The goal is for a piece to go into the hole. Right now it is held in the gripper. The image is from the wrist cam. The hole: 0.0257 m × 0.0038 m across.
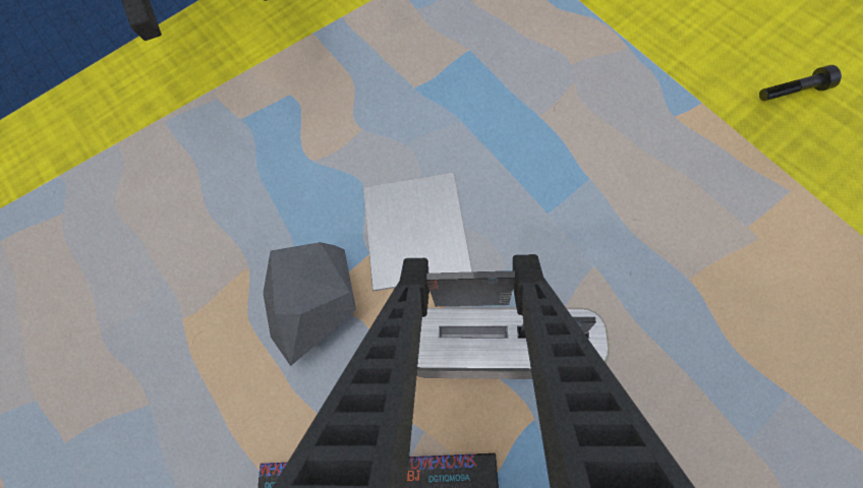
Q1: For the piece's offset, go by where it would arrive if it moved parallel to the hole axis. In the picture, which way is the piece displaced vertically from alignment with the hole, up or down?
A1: Up

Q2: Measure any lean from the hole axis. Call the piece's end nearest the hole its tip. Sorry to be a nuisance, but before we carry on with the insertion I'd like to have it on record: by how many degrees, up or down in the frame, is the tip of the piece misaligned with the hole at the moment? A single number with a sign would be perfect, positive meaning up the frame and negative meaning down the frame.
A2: +3°

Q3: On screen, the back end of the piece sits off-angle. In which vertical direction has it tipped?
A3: Down

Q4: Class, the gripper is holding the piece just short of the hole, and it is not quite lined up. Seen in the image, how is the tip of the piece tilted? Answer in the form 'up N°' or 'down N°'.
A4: up 3°
